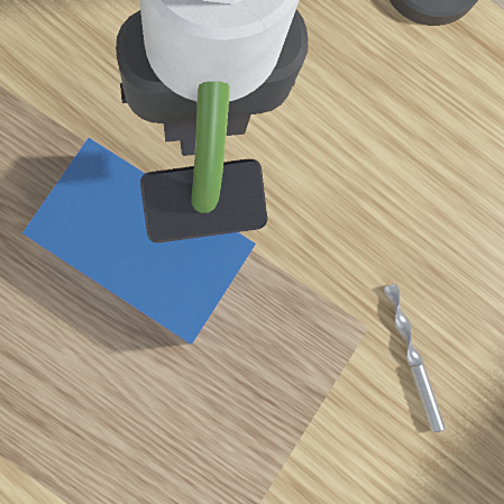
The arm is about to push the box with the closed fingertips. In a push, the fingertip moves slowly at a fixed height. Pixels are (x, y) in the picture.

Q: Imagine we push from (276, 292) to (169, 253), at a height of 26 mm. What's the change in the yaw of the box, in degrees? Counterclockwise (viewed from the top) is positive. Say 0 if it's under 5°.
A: 0
